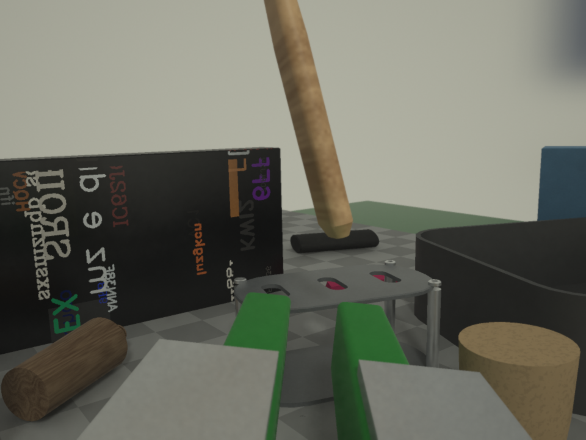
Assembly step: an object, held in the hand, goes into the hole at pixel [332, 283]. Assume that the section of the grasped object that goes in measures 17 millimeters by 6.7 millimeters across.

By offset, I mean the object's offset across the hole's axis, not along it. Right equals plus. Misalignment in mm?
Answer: 2.2 mm

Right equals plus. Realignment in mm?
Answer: -2.2 mm

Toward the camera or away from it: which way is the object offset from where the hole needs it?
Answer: Toward

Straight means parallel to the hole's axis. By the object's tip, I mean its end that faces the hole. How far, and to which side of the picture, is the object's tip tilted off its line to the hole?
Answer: 13° to the right

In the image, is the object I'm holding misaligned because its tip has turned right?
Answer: Yes
